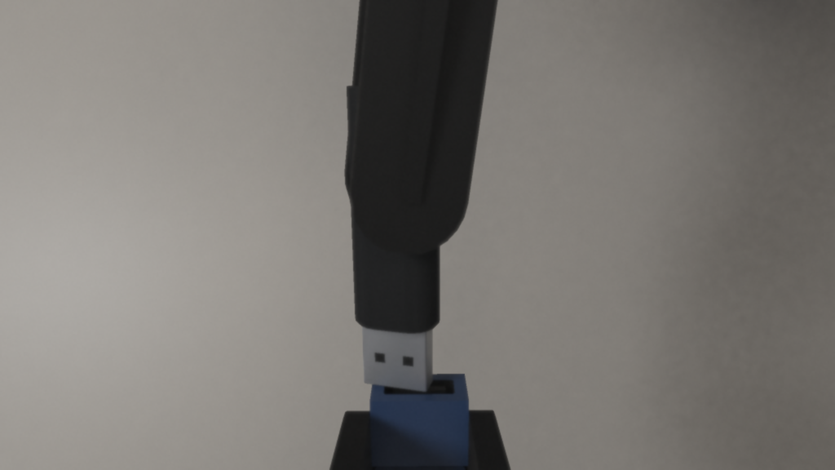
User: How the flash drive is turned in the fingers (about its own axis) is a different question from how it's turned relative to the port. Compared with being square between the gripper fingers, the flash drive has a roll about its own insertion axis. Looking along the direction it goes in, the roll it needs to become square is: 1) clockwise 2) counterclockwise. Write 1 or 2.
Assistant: 2

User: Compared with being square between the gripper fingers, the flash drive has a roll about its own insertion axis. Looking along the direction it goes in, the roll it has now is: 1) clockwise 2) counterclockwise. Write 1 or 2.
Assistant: 1

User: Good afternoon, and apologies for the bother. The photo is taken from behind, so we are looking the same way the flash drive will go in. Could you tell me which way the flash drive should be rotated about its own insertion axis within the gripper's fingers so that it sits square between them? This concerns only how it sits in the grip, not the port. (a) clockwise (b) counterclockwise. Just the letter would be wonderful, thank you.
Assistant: b

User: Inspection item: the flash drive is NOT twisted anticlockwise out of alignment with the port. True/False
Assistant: True

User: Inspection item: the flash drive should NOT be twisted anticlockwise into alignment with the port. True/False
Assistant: False

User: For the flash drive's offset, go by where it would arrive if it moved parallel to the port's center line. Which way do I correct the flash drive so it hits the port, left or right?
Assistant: right

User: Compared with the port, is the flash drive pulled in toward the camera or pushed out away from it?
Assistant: Pushed out

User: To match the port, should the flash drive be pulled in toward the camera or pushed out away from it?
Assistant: Pulled in
